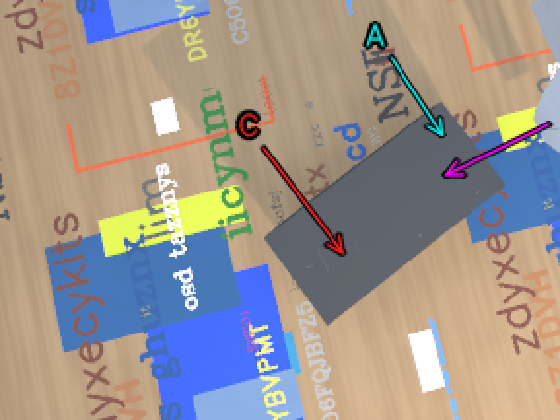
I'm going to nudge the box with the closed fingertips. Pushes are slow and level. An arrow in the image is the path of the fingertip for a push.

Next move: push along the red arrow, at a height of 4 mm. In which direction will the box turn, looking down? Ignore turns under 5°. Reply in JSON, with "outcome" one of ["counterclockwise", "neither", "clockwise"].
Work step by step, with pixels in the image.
The push goes from (263, 147) to (342, 252).
In the image, it goes mostly down.
The center of mass is at (384, 206). Projected to the push's height, it's at (383, 202).
The push's line passes left of the center of mass.
Pushing down, left of the center of mass, turns it counterclockwise.
Answer: {"outcome": "counterclockwise"}
